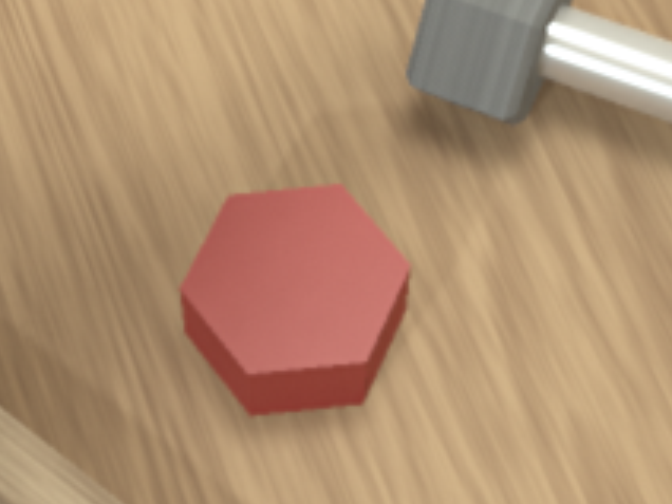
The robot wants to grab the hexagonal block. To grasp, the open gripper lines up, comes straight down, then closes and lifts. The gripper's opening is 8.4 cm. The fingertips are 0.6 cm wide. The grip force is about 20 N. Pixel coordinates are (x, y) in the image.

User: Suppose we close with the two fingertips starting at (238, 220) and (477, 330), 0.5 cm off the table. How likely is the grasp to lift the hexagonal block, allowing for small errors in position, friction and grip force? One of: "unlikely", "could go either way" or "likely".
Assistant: unlikely
